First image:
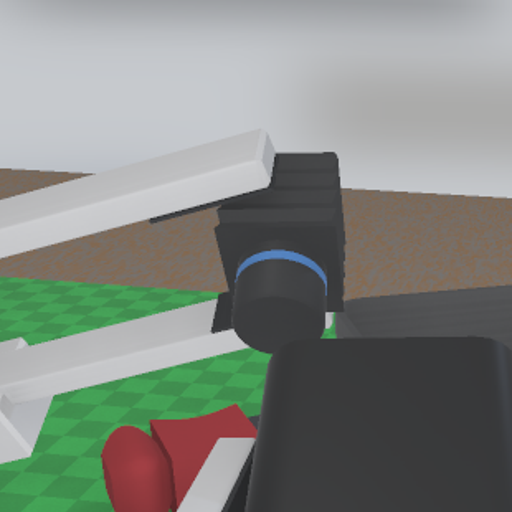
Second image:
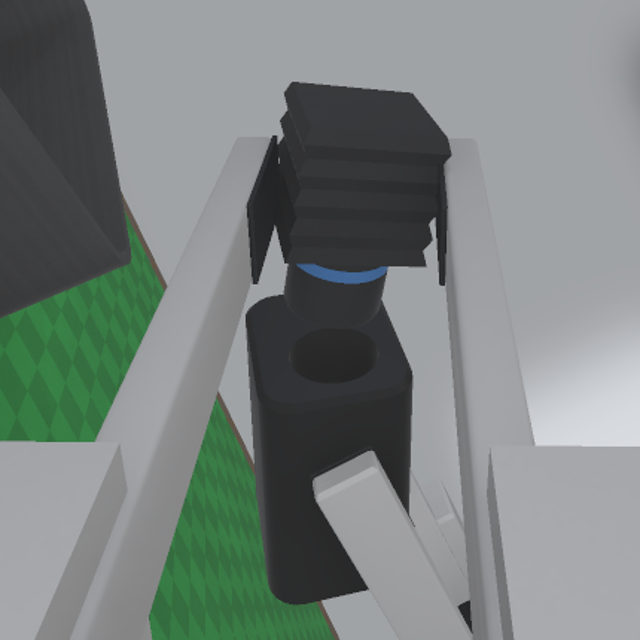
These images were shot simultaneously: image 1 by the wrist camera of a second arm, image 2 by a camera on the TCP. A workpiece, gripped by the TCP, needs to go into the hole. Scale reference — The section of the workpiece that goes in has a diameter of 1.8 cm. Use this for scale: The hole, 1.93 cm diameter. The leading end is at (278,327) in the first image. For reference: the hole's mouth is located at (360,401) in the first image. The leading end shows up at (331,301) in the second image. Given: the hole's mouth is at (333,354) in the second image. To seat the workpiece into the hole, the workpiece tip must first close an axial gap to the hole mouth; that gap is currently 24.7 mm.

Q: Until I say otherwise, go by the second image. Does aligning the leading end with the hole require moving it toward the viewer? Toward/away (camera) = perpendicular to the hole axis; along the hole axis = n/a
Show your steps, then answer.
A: The second image: leading end at (331,301), hole at (333,354)
The first image: leading end at (278,327), hole at (360,401)
Let g be the gap along the axis, d the offset away from the second image's camera, and s the offset to the right in the second image
s ≈ -0.3 mm
In the second image it looks 9.4 mm out along the axis: 0.8 g + 0.6 d = 9.4
In the first image it looks -16.4 mm across the axis (right is positive): 0.97 d - 0.25 s = -16.4
Solving: g = 24.5 mm, d = -17.0 mm
Final answer: no
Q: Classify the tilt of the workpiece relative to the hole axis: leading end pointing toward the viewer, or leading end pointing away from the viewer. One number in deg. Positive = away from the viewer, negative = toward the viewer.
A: -1
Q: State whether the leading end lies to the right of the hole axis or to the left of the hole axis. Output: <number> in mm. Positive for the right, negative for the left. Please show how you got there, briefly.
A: Leading end at (331,301), hole at (333,354)
Gap along the axis ≈ 24.7 mm
Pushed straight in, it lands at (333,408)
Its miss has a component of 1.4 px to the left
Scale that way ≈ 4.88 px/mm
Offset = 1.4 / 4.88 = 0.3 mm
Final answer: -0.3
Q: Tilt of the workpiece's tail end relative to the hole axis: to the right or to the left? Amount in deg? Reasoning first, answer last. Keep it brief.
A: Leading end at (331,301)
30 mm back along its center line: (358,153)
If it were straight, that would be at (329,152)
The difference has a component of 29.1 px to the right
At about 5.82 px/mm, that's 29.1 / 5.82 = 5.0 mm
Its tail end leans asin(5.0 / 30) = 10° that way, so its leading end points to the left
Final answer: right, 10°
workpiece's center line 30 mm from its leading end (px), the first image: (286,221)
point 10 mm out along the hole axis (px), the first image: (361,363)
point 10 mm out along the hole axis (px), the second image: (333,314)
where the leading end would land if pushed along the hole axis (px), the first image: (265,416)
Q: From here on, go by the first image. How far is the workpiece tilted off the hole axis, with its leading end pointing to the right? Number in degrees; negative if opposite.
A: 2
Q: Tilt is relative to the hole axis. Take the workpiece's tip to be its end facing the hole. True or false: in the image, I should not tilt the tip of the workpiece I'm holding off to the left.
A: False
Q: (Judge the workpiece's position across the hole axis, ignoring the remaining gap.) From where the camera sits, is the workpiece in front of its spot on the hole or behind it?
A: behind
